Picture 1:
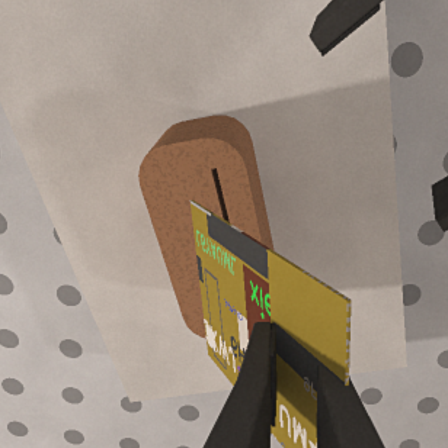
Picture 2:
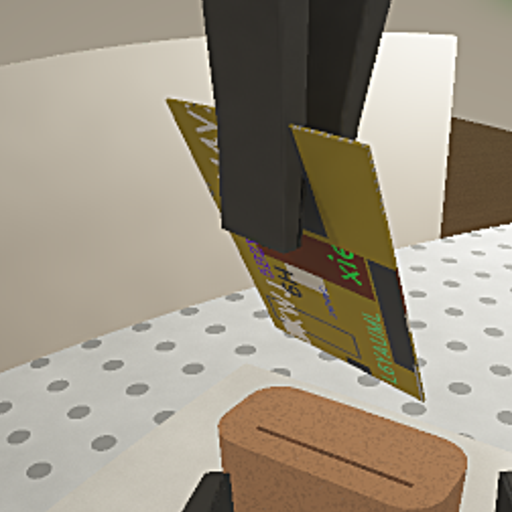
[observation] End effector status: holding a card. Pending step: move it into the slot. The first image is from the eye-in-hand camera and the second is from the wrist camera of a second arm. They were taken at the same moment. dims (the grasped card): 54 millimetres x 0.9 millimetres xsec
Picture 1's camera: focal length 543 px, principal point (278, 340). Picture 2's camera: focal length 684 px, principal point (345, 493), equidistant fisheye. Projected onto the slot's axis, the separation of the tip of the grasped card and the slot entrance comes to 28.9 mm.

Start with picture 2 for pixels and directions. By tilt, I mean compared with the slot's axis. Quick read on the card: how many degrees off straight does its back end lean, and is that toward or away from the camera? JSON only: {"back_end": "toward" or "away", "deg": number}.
{"back_end": "toward", "deg": 26}
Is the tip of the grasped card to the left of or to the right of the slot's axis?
right
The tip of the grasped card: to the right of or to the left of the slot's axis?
right
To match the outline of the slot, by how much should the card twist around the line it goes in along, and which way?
Anticlockwise, 9°.
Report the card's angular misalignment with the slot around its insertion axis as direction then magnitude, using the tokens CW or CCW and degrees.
CW 9
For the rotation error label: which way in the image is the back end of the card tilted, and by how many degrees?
Left, 13°
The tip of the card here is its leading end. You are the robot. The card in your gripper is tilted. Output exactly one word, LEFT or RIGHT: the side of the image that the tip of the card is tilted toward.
RIGHT
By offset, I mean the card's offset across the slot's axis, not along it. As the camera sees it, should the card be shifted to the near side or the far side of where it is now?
the near side
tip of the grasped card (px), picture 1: (200, 282)
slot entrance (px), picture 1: (231, 242)
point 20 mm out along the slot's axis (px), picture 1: (226, 266)
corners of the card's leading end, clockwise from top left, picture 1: (190, 204), (193, 204), (209, 350), (207, 351)
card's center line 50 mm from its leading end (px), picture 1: (267, 347)
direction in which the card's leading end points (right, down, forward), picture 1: [-0.45, -0.41, 0.79]
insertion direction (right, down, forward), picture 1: [0.02, -0.56, 0.83]
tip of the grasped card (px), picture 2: (346, 361)
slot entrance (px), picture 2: (330, 455)
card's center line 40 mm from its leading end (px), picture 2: (312, 268)
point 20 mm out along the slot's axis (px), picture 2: (331, 399)
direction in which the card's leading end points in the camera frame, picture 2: [0.20, 0.40, 0.90]
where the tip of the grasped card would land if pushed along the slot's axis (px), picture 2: (343, 442)
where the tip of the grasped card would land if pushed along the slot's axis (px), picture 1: (211, 246)
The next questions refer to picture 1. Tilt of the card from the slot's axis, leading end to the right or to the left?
left
